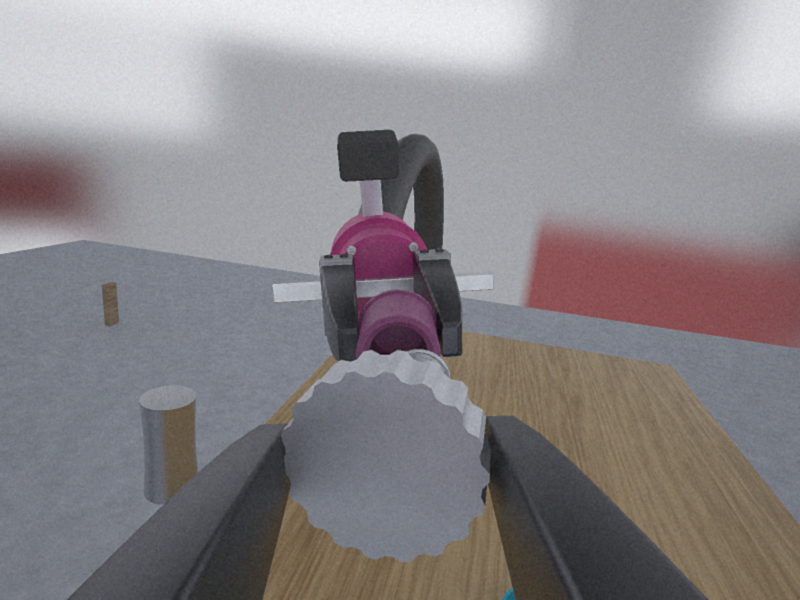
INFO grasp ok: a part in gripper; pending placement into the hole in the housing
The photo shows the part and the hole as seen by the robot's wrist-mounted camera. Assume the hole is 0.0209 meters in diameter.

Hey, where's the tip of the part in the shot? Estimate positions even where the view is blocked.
(421, 376)
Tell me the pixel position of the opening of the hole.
(398, 355)
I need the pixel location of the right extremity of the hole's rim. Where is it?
(428, 353)
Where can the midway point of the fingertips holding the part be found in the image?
(387, 442)
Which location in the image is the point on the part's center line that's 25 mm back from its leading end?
(405, 412)
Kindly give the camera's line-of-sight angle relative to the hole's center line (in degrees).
21
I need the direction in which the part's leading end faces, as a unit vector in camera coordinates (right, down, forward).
[0.22, -0.27, 0.94]
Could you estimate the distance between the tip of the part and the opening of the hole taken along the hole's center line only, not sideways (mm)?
14
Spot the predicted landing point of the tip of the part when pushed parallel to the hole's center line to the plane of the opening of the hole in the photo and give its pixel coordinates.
(419, 360)
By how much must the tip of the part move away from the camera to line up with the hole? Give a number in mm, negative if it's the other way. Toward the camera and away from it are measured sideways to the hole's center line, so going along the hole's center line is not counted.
-2
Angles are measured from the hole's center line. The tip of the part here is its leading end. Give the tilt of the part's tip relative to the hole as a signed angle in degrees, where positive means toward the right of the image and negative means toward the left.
+13°
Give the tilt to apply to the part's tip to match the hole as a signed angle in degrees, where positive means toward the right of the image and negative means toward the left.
-13°
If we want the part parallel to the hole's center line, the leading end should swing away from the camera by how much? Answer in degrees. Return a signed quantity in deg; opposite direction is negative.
-1
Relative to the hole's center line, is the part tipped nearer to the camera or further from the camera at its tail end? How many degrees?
1 degree nearer
